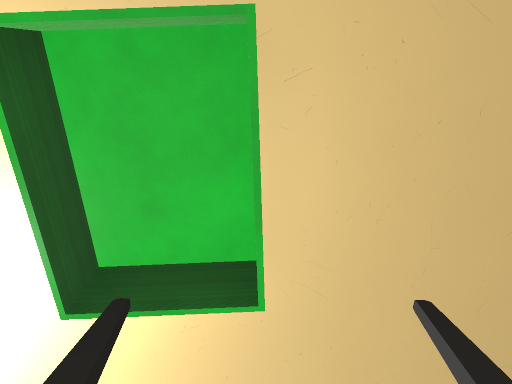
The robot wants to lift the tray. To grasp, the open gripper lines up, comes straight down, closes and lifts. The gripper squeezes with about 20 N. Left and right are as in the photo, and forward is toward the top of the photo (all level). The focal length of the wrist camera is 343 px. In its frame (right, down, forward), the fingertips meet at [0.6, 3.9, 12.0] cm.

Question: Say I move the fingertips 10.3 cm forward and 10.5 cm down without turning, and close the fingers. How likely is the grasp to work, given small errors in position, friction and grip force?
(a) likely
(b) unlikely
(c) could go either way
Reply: b

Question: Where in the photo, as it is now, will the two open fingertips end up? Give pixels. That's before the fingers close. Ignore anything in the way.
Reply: [167, 4] and [358, 10]

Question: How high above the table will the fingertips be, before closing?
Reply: 1.9 cm
